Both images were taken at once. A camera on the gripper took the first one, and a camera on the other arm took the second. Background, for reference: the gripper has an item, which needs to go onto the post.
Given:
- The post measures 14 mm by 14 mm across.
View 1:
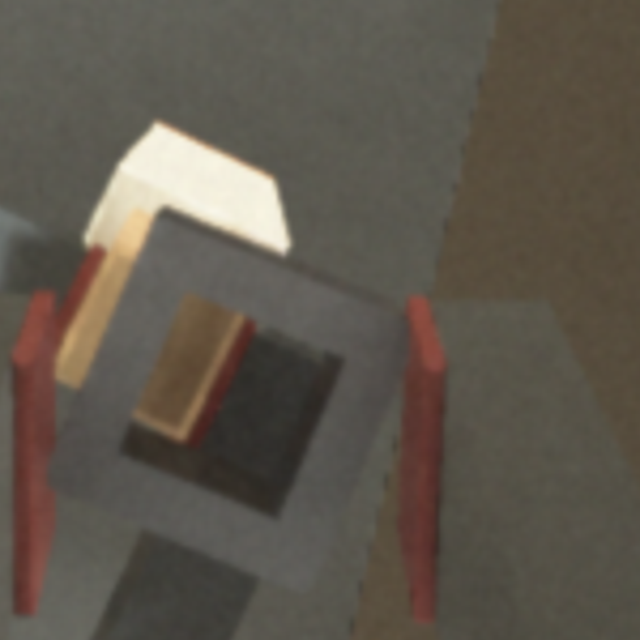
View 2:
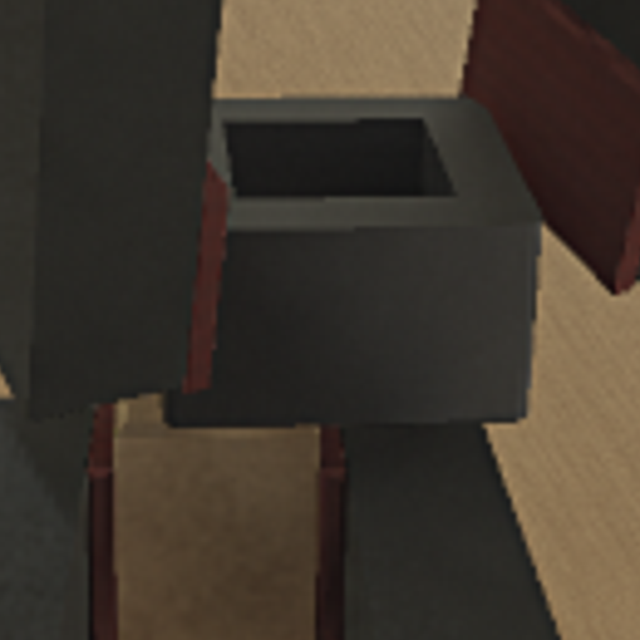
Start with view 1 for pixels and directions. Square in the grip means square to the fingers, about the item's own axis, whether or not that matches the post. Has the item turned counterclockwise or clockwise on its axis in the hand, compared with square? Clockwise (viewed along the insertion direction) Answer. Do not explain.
Clockwise
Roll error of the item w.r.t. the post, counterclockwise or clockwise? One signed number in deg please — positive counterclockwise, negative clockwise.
3
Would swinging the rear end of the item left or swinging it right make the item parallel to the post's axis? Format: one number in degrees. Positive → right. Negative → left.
-1
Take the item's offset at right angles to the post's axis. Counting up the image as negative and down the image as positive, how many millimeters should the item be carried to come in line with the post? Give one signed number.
-2.7 mm
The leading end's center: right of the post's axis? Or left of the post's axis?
Right
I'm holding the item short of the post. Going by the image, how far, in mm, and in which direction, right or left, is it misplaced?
7.5 mm, right
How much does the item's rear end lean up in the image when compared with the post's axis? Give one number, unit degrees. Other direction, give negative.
1
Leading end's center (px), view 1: [229, 375]
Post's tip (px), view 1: [148, 341]
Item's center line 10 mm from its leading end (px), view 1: [231, 396]
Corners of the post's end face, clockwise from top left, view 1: [118, 252], [237, 311], [179, 431], [59, 372]
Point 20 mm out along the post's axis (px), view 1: [136, 384]
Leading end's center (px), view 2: [328, 344]
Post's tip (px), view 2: [216, 376]
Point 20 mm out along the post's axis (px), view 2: [216, 113]
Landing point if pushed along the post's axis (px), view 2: [327, 370]
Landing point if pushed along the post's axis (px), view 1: [230, 371]
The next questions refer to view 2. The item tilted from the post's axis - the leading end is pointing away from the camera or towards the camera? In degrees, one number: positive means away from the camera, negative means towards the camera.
-1
